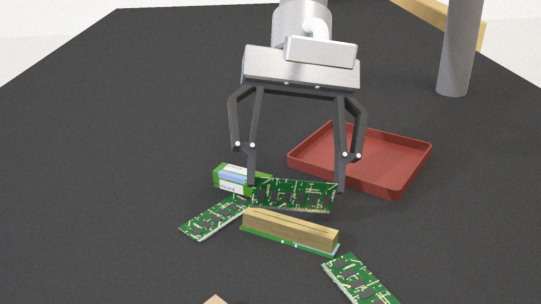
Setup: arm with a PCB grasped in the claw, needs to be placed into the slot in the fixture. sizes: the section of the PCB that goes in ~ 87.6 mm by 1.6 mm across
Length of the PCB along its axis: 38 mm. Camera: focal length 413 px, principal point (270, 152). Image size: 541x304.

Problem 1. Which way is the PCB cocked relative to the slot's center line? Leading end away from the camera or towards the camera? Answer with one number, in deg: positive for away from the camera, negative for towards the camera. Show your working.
If it were straight, the PCB would be seen about 59° from end-on
It's seen about 56° from end-on
Its rear end leans 59 - 56 = 3° towards the camera, so its leading end points away from the camera
Final answer: 3

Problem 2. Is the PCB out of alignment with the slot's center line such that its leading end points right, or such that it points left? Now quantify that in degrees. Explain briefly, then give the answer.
Leading end at (290, 210)
30 mm back along its center line: (295, 186)
If it were straight, that would be at (291, 185)
The difference has a component of 3.8 px right
At about 0.97 px/mm, that's 3.8 / 0.97 = 3.9 mm
Its rear end leans asin(3.9 / 30) = 7° that way, so its leading end points left
Final answer: 7 degrees left

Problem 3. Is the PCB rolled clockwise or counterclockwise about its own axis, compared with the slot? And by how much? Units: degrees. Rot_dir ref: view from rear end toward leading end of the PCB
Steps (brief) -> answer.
Across its leading end, its midline runs from (251, 207) to (327, 213)
Matched to the slot, that would run from (256, 195) to (326, 225)
So it's rolled about 32° counterclockwise
Final answer: 32 degrees counterclockwise

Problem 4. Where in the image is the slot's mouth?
(289, 221)

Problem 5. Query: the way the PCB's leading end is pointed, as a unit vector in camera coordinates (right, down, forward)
[-0.16, 0.88, 0.46]

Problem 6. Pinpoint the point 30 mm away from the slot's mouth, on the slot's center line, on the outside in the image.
(291, 196)

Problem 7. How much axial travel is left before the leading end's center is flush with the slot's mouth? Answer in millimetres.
13.8 mm

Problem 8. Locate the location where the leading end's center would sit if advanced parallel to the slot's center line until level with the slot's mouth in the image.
(289, 221)
